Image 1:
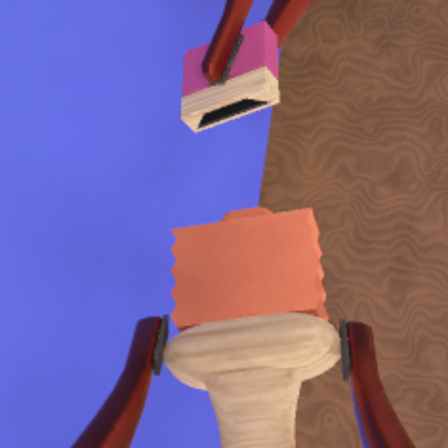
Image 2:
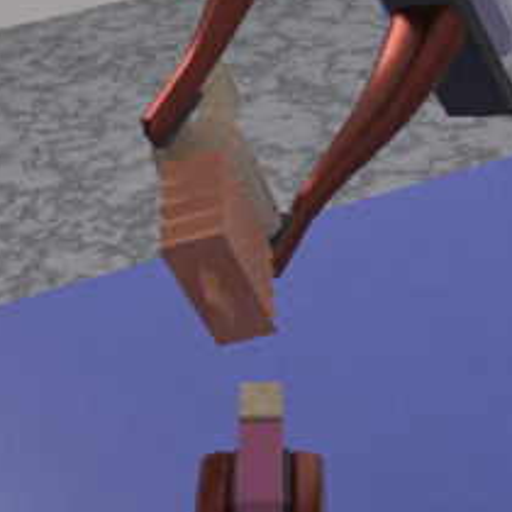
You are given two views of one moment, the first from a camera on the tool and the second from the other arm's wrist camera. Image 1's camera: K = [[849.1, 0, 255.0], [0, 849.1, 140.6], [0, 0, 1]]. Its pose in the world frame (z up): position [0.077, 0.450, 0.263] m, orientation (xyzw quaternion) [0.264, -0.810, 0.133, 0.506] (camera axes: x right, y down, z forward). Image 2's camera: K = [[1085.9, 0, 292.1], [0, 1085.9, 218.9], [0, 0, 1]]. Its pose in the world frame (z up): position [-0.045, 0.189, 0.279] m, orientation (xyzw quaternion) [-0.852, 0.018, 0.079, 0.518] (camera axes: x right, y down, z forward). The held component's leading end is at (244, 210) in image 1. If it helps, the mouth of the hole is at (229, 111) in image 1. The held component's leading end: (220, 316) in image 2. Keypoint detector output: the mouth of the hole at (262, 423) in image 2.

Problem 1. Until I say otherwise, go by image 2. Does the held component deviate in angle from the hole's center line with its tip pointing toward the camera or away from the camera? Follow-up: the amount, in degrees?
1° away
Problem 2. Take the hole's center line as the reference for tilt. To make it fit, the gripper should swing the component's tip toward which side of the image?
Left
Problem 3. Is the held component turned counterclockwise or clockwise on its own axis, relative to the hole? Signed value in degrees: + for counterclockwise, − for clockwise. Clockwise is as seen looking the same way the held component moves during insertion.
-17
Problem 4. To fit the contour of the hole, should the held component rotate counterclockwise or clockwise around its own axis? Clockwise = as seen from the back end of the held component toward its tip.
Counterclockwise
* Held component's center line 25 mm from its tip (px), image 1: (250, 307)
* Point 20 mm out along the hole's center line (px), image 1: (227, 177)
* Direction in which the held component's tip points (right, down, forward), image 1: [-0.05, -0.82, 0.57]
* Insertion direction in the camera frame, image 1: [0.00, -0.80, 0.60]
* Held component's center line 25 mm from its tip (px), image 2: (219, 221)
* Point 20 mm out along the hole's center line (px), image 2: (264, 334)
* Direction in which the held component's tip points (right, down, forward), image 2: [0.06, 0.73, -0.68]
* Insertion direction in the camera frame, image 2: [0.00, 0.71, -0.70]
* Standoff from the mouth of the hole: 0.0245 m
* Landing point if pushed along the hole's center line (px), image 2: (214, 424)
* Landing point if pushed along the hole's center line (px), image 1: (245, 129)
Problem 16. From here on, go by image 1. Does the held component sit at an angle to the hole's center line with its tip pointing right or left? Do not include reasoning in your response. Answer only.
Left
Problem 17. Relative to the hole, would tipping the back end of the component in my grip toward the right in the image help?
No
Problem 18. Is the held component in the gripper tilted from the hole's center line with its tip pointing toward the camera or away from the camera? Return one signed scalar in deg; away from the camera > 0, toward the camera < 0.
-2
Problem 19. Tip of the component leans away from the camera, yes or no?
No
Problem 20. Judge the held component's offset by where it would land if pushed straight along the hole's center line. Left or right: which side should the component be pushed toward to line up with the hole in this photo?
left
